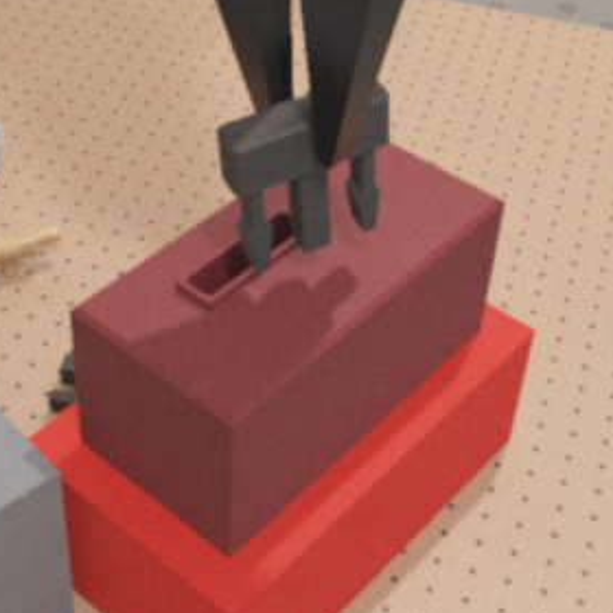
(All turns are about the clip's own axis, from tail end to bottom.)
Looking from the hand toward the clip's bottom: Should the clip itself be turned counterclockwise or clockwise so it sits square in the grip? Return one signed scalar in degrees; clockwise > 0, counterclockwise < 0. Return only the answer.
-20

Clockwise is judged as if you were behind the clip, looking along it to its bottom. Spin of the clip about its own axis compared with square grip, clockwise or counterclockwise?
clockwise

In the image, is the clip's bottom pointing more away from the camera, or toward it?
away

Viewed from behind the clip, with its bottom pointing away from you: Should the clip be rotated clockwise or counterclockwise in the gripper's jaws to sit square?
counterclockwise
